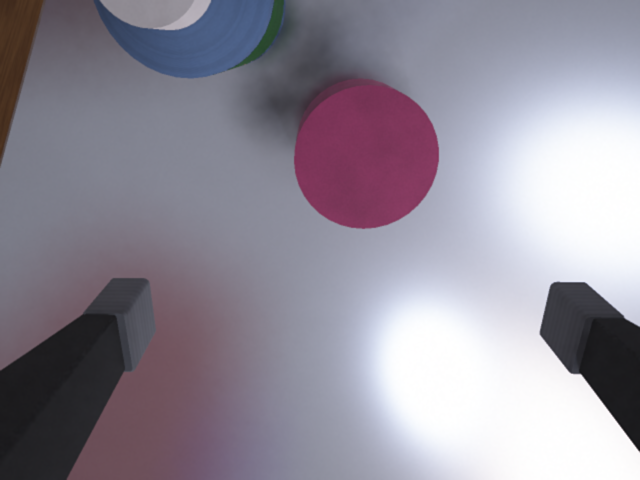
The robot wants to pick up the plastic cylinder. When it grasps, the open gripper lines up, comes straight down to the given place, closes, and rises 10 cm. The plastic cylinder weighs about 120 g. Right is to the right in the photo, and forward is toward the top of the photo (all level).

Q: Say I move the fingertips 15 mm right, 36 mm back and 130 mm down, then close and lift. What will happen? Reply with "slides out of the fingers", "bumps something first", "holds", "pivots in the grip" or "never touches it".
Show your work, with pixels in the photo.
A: Open fingertips: (268, 239) and (449, 241)
Their height above the table: 23 mm
Way in: clear.
Between the pads: nothing. They close 7 mm to the side of it.
Answer: never touches it
